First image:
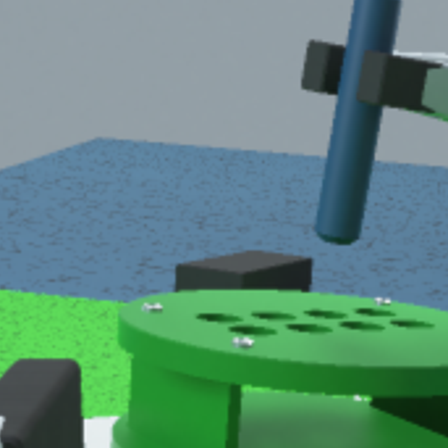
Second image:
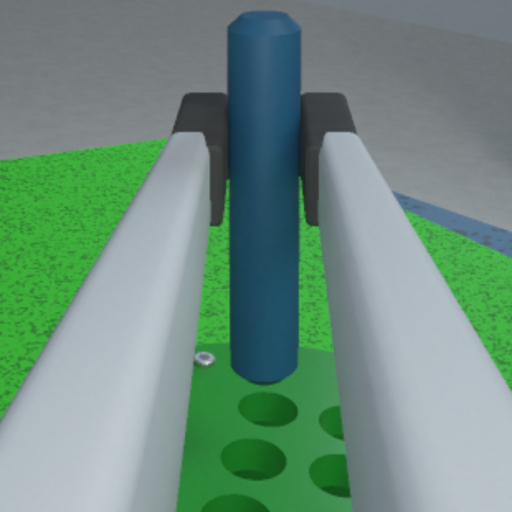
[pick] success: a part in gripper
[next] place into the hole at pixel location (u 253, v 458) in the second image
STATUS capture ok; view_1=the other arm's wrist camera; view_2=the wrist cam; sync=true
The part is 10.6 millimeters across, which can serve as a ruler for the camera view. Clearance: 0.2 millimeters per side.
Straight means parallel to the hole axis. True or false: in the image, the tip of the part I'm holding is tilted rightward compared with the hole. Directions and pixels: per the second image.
True
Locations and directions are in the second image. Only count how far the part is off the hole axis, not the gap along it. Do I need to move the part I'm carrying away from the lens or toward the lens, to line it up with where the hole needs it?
I need to move it away from the lens.
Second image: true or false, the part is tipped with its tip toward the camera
false
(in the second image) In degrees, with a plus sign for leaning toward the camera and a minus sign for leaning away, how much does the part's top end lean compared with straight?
+2.6°
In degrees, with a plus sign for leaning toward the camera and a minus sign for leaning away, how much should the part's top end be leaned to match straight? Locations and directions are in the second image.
-2.6°
